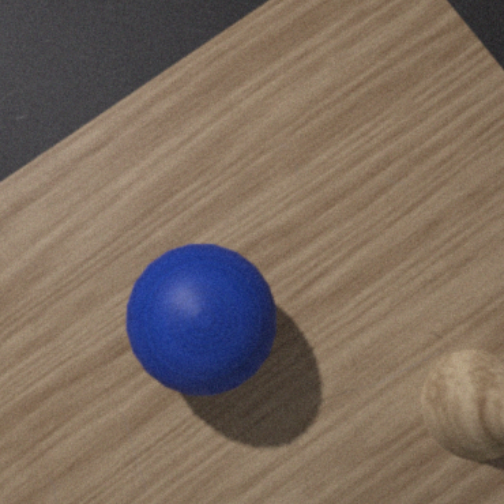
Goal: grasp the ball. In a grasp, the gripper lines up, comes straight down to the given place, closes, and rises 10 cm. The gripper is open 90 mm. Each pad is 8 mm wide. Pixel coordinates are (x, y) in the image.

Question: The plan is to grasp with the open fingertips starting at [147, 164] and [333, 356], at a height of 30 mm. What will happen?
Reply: It slips out as the fingers close.
